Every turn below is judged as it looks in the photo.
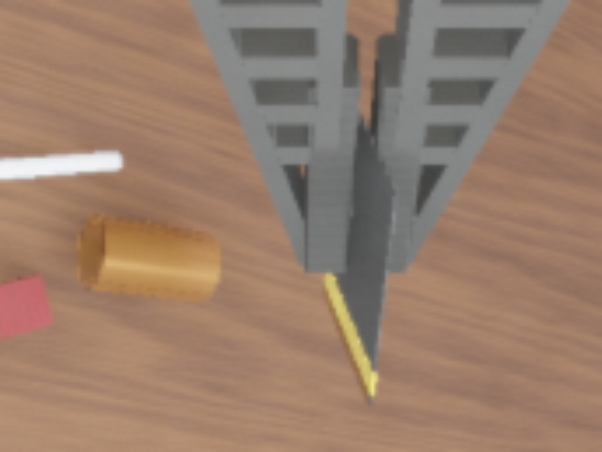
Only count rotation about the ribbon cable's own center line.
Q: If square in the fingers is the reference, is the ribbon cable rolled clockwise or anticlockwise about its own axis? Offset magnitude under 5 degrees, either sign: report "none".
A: anticlockwise
